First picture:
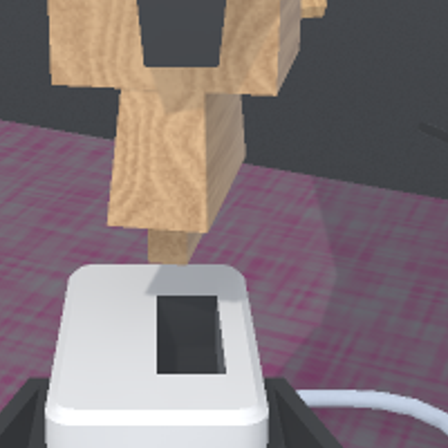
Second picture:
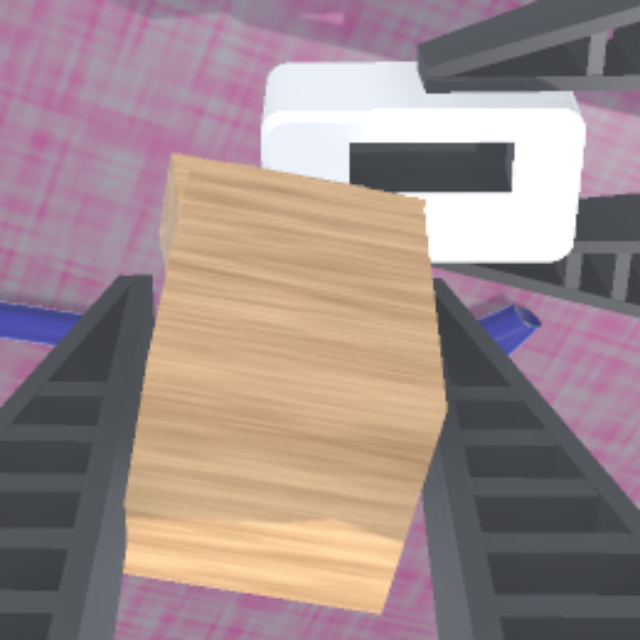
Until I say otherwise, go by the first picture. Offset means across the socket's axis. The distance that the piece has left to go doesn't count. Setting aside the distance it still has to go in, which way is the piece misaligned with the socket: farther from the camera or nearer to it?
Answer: Farther
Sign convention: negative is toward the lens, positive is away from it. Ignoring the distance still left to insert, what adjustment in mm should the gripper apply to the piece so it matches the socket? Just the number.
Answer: -17.2
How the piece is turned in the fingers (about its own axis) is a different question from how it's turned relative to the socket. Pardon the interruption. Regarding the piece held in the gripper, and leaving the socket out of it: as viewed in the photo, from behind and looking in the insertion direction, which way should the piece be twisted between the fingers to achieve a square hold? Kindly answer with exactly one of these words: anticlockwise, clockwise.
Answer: anticlockwise
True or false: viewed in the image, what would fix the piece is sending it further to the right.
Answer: True
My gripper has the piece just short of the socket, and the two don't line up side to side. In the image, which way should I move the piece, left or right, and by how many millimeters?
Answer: Right, 1.0 mm
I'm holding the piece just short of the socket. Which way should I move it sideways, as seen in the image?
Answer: Right.
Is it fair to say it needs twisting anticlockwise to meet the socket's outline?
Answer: Yes
